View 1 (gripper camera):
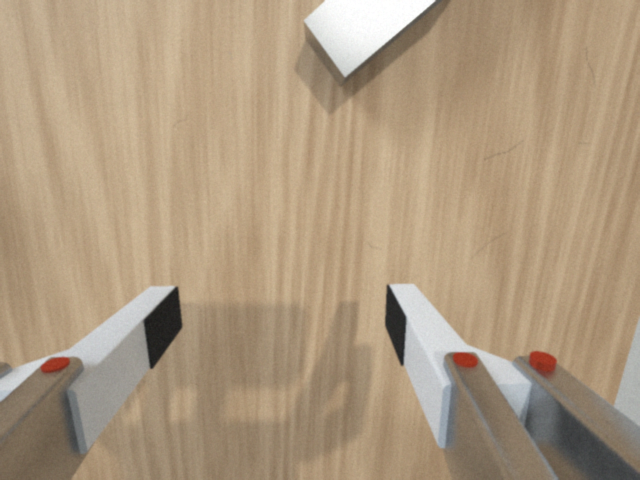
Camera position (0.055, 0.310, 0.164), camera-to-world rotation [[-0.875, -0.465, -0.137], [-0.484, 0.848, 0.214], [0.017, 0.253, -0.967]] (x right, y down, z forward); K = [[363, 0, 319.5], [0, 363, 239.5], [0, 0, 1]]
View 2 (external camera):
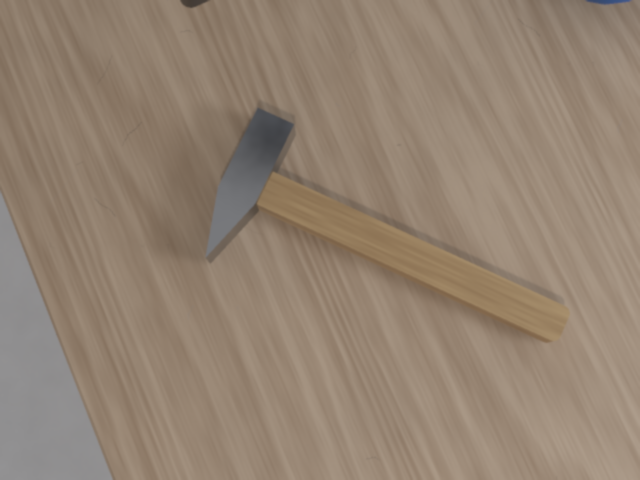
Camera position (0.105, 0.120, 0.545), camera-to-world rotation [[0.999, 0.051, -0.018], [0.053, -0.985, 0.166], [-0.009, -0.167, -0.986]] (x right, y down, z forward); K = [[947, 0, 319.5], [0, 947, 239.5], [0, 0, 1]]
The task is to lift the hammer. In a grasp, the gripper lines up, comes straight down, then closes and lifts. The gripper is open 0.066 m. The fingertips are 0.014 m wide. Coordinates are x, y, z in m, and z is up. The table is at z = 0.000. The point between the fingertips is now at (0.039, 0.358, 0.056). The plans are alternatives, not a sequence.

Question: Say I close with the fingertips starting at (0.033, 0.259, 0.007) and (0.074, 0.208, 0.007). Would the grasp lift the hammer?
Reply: Yes

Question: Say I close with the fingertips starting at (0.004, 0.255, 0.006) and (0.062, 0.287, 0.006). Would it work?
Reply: No

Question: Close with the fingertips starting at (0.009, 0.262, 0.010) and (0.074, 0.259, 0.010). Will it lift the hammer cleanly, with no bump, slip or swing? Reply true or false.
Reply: true

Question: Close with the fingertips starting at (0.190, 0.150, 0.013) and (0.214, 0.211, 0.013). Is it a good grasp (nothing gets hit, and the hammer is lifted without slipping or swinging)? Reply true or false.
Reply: false
